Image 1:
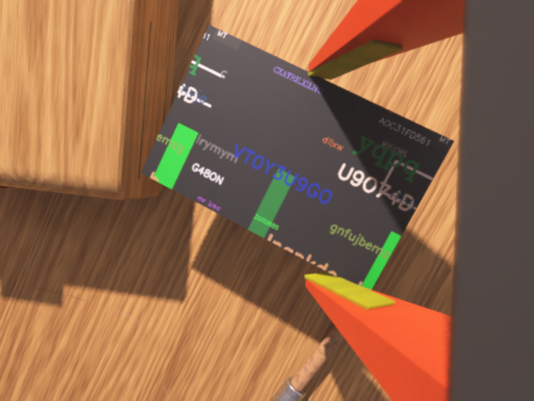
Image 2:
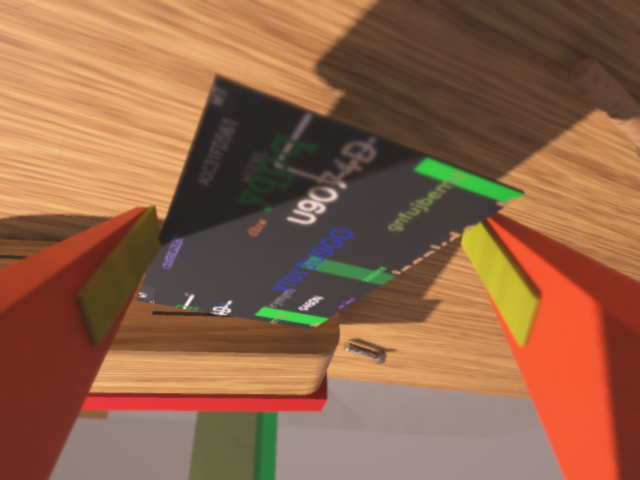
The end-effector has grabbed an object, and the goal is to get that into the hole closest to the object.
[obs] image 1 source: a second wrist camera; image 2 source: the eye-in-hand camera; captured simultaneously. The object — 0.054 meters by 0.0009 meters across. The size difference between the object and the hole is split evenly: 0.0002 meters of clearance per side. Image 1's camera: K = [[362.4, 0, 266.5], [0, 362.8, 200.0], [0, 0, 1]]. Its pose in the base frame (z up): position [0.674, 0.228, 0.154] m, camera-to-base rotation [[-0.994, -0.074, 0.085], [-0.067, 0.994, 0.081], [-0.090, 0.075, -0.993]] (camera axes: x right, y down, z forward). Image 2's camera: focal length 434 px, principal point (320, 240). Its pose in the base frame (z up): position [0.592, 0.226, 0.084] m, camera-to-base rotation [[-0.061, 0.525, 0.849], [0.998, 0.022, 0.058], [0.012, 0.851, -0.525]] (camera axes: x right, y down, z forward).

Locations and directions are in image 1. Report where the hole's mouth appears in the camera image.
(144, 101)
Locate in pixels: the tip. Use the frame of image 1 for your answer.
(174, 100)
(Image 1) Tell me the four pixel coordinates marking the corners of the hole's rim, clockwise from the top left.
(149, 23), (151, 24), (139, 175), (138, 175)
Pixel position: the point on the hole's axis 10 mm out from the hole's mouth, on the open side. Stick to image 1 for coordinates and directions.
(172, 104)
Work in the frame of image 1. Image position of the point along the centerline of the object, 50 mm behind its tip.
(307, 167)
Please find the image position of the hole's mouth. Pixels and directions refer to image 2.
(236, 315)
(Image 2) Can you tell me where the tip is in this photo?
(230, 315)
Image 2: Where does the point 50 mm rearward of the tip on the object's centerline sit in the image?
(297, 245)
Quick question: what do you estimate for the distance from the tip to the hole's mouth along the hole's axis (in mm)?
12.5 mm
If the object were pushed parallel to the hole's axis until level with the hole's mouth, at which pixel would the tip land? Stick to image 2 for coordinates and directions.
(233, 329)
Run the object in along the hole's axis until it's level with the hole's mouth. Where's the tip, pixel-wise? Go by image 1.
(138, 97)
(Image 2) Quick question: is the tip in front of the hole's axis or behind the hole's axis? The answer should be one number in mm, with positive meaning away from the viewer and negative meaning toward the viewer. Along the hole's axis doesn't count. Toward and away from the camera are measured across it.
-4.7
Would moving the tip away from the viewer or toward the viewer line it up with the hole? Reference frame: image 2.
Away
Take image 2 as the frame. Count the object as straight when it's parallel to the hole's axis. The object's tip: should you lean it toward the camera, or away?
toward
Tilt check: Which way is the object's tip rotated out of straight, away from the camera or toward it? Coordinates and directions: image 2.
The tip is rotated 8° away from the camera.
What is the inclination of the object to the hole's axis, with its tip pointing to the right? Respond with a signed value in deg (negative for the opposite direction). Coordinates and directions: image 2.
-19
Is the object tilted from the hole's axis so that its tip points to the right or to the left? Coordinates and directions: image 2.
Left
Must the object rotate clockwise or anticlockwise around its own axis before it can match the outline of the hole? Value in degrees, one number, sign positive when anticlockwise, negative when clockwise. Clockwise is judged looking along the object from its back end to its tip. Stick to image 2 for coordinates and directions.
1
